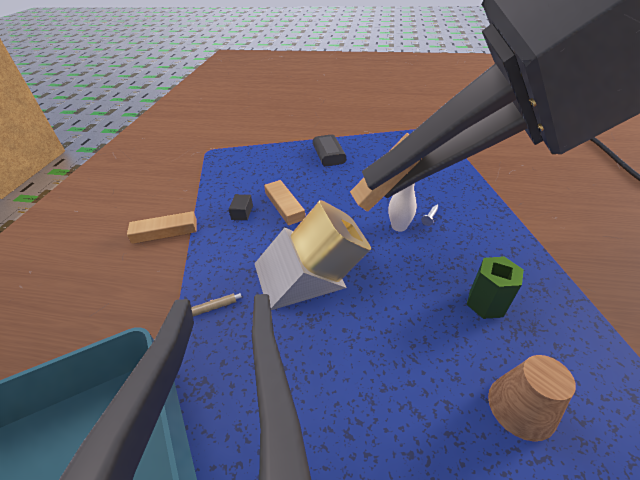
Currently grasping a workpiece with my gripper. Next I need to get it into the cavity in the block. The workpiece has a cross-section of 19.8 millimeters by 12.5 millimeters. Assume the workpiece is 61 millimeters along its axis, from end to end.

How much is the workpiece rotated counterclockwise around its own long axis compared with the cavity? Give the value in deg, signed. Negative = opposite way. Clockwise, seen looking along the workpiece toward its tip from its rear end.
-4

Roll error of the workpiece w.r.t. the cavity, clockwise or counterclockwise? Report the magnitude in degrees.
Clockwise, 4°

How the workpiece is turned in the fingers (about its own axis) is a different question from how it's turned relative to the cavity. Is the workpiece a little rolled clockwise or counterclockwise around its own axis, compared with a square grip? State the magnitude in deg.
Clockwise, 17°

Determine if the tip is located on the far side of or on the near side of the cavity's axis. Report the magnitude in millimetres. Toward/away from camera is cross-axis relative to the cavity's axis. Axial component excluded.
Unclear from this view: somewhere between 8.0 mm to the near side and 5.0 mm to the far side. A closer look or another angle would help.

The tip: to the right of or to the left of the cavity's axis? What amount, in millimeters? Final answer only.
Left, 11.2 mm

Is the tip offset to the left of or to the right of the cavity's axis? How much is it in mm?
Left, 11.2 mm
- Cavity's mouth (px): [352, 230]
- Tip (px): [358, 201]
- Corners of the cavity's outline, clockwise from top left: [340, 218], [352, 224], [363, 242], [351, 236]
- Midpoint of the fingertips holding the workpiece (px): [375, 185]
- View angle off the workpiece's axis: 79°
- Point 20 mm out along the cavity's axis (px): [368, 212]
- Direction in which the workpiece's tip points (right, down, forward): [-0.66, 0.67, 0.34]
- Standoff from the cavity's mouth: 20.4 mm
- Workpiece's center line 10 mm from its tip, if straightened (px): [367, 192]
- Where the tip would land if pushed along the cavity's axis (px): [341, 220]
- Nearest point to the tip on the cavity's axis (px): [369, 211]
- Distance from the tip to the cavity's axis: 11.2 mm
